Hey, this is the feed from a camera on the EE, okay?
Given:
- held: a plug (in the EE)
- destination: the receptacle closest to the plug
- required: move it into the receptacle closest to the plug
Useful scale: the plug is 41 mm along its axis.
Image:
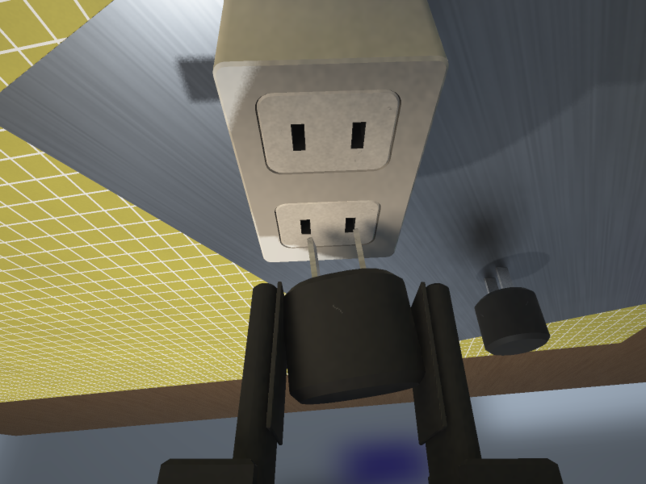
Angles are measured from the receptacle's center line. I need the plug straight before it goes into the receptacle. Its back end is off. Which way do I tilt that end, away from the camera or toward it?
Toward the camera.
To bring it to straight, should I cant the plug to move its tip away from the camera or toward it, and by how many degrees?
Tip away from the camera, 5°
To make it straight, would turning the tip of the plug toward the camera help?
No
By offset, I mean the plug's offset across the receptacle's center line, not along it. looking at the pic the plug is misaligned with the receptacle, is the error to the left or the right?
to the right
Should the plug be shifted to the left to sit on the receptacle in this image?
Yes
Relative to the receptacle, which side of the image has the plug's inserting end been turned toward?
Left
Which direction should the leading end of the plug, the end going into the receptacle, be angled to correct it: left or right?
right
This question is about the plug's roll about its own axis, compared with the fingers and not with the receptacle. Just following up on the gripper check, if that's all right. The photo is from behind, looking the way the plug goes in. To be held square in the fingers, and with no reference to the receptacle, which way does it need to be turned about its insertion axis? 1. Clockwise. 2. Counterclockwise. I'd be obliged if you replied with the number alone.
1
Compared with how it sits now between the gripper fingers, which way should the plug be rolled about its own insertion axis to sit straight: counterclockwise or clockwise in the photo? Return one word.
clockwise
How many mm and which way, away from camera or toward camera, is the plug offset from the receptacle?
0.8 mm toward the camera.
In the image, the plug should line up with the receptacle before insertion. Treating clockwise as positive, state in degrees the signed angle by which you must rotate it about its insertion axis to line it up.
+9°
